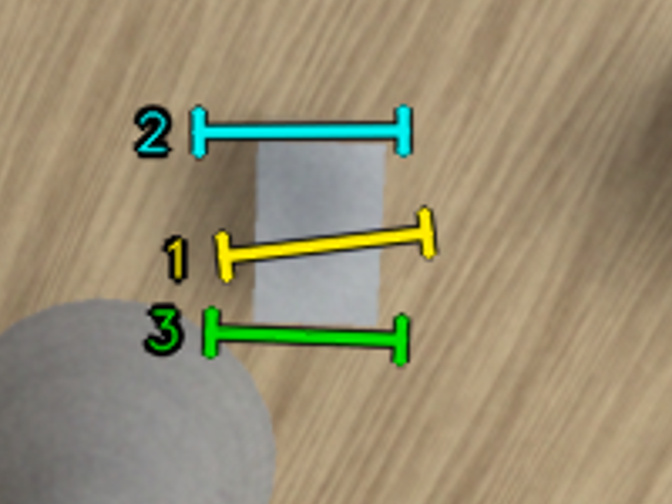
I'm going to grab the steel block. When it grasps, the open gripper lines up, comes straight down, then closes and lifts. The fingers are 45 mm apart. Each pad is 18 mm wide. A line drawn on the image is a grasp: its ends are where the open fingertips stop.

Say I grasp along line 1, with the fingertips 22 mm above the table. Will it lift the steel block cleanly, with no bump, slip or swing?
Yes.
